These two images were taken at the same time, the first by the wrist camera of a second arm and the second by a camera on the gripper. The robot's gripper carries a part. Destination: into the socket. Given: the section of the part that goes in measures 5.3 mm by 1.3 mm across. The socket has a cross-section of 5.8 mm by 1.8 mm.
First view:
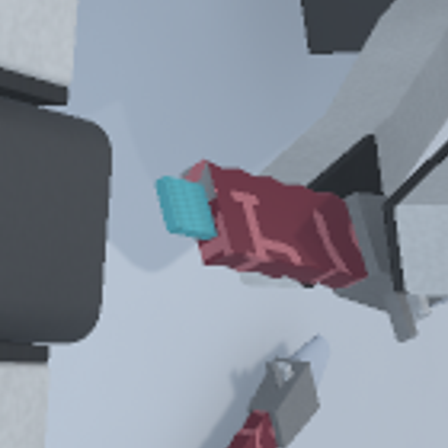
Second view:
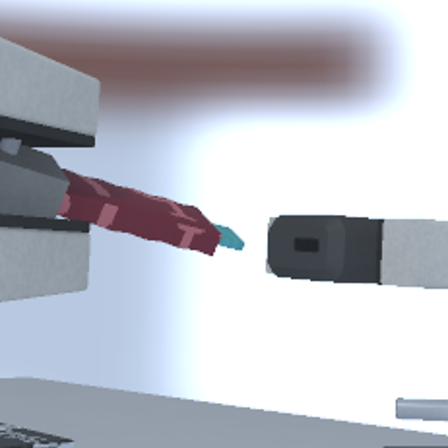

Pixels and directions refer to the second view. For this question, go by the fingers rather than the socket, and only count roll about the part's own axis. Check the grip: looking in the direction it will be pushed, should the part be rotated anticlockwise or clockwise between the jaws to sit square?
It should be rotated anticlockwise between the jaws.
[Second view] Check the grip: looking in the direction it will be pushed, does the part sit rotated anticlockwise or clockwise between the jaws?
It sits rotated clockwise between the jaws.
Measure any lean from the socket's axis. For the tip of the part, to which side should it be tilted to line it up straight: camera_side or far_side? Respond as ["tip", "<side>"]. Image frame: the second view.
["tip", "far_side"]
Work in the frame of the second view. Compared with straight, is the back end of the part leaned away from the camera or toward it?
Away from the camera
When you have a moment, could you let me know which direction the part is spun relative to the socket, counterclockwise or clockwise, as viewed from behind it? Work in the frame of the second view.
Clockwise
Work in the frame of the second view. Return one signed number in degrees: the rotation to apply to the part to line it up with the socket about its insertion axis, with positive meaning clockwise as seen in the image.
-25
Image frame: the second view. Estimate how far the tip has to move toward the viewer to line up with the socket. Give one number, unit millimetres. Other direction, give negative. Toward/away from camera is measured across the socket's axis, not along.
-1.5
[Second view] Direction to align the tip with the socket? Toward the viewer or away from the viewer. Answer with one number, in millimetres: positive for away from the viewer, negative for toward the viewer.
1.5
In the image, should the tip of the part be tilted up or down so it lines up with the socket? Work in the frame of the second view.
up
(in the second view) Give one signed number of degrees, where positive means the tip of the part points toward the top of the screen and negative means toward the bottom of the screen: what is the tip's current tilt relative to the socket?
-10
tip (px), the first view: (165,203)
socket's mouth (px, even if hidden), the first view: (73,203)
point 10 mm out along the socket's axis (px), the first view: (138,215)
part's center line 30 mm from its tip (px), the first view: (351,245)
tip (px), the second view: (236,239)
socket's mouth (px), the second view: (305,245)
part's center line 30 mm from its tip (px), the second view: (42,187)
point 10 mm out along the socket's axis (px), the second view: (253,241)
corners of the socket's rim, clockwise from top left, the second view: (294,238), (318,239), (318,251), (293,250)
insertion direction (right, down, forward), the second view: [0.84, 0.06, 0.54]
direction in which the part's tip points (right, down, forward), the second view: [0.84, 0.23, 0.49]
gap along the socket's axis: 14.1 mm
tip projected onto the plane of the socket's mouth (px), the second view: (312,244)
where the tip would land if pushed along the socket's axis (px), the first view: (75,185)
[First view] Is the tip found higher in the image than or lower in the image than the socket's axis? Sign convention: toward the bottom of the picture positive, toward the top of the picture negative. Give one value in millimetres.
-1.5
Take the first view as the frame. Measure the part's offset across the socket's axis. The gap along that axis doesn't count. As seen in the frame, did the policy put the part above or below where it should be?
Above
